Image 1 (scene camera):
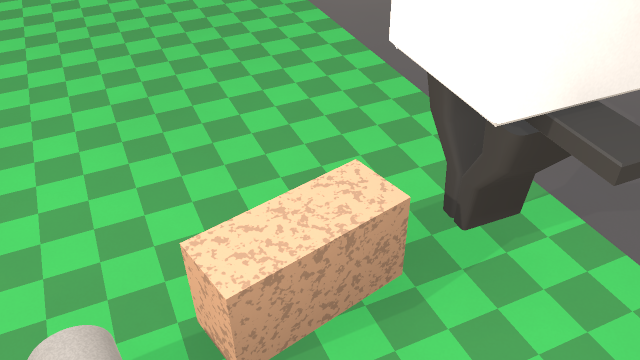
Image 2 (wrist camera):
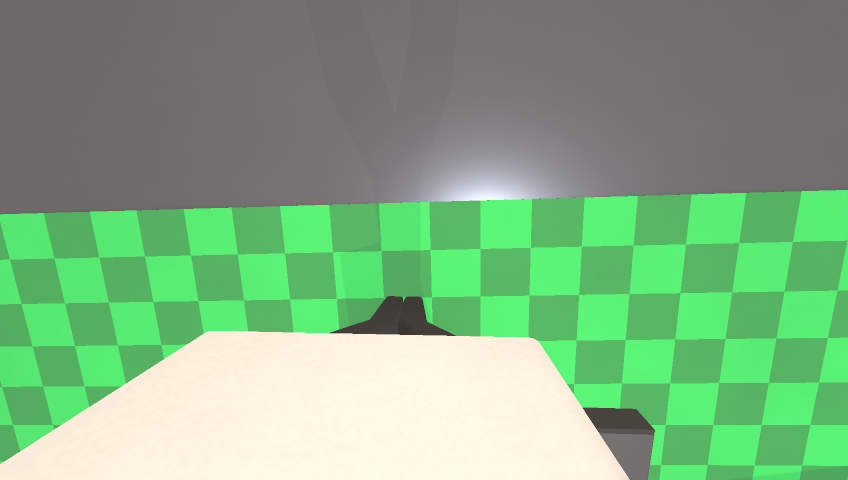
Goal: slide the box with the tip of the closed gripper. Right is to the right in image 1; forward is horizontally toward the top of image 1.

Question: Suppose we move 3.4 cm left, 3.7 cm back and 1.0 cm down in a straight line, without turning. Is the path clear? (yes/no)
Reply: no
